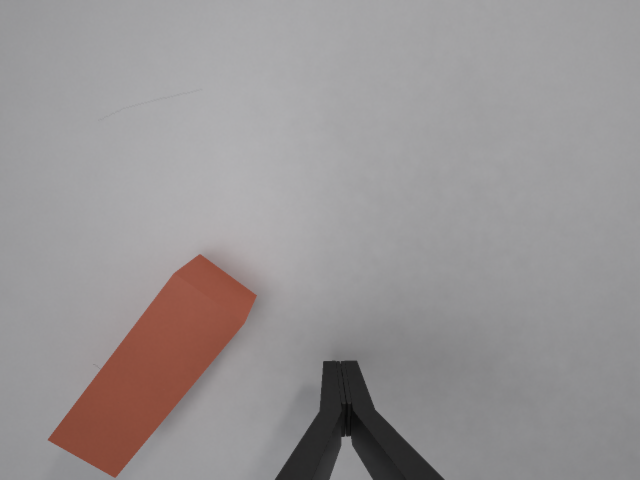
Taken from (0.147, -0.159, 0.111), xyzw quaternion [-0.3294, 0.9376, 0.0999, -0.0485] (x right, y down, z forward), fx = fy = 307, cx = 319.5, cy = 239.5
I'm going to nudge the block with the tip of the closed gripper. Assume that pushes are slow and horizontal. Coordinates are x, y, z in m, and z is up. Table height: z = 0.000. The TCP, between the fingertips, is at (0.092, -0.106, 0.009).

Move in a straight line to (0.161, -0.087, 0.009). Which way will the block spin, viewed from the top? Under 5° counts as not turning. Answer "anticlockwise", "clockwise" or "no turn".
anticlockwise

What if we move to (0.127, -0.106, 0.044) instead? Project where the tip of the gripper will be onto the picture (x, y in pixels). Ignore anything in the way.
(244, 393)

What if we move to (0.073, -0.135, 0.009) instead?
(428, 348)
